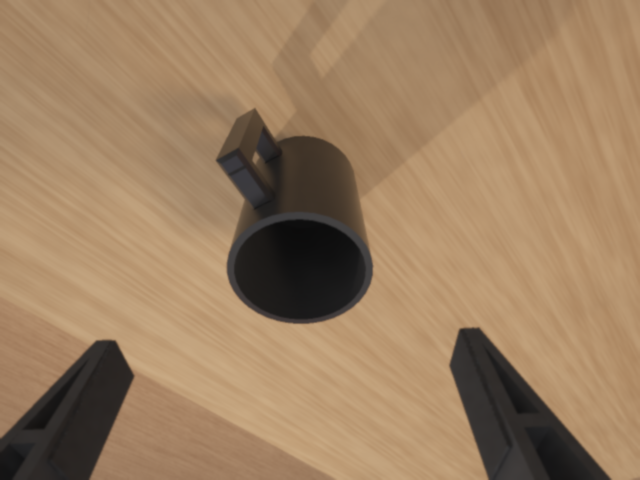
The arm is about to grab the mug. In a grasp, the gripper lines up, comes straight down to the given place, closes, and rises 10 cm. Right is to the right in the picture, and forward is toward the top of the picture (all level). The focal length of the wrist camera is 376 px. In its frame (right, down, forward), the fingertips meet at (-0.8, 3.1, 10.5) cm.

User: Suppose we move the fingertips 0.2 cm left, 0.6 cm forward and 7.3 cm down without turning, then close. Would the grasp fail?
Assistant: Yes

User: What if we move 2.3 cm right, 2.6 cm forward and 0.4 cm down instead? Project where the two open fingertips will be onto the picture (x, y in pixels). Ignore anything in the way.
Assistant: (195, 278) and (561, 265)
